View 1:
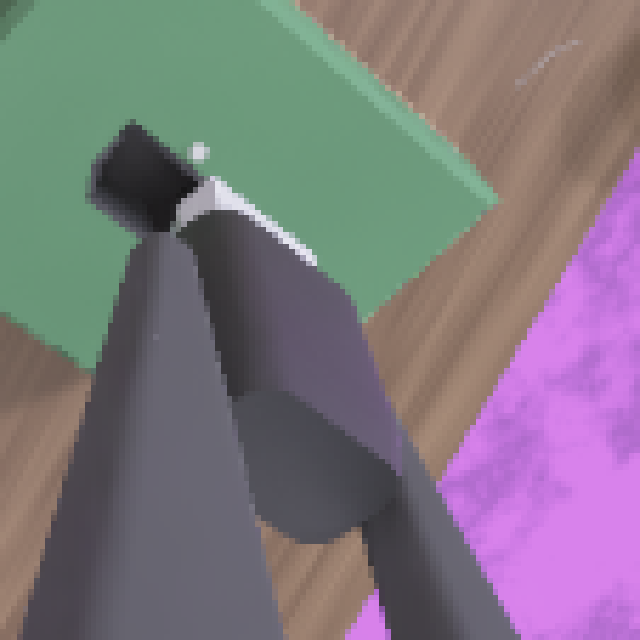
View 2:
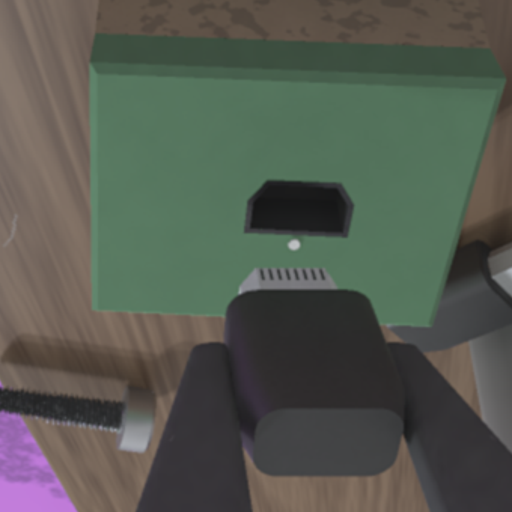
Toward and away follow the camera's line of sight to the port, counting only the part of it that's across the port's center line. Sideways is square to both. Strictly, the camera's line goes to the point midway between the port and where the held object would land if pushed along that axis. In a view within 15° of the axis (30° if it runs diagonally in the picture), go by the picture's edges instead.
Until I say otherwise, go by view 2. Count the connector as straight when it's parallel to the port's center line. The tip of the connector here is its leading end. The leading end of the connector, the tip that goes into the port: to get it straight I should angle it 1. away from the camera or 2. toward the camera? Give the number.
2
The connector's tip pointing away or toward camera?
away
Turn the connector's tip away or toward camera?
toward
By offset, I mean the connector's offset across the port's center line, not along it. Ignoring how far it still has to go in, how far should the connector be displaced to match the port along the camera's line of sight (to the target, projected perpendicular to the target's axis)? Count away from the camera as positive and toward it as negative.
-5 mm
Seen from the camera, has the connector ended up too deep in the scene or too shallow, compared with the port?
Too deep
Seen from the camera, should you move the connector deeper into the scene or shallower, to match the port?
Shallower
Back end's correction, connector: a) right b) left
b
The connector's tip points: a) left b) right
a
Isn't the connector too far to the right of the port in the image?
No
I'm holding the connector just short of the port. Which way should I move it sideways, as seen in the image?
Right.
